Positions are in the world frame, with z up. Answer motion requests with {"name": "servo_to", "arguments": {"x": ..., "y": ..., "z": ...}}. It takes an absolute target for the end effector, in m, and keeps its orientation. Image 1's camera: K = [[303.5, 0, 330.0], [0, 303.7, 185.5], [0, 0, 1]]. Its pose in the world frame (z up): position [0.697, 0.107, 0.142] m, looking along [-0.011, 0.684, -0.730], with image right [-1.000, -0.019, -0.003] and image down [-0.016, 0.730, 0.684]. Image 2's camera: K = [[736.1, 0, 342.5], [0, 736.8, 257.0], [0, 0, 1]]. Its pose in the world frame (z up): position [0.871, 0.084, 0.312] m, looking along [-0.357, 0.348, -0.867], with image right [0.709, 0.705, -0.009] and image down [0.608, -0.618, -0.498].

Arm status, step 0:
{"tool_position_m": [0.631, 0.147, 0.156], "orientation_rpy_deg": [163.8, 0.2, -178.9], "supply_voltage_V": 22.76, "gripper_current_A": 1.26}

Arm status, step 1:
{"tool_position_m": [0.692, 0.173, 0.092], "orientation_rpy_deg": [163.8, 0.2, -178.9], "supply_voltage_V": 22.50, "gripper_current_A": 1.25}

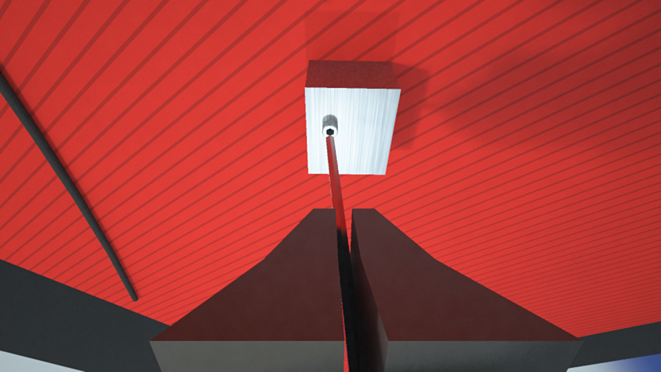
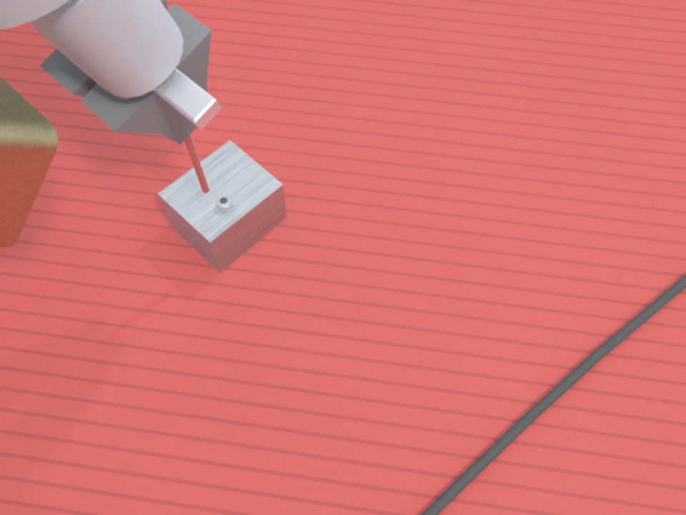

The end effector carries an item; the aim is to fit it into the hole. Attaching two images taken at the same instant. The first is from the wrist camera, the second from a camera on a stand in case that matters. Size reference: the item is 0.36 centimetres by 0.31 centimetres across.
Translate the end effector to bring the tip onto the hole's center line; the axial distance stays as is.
{"name": "servo_to", "arguments": {"x": 0.692, "y": 0.180, "z": 0.092}}
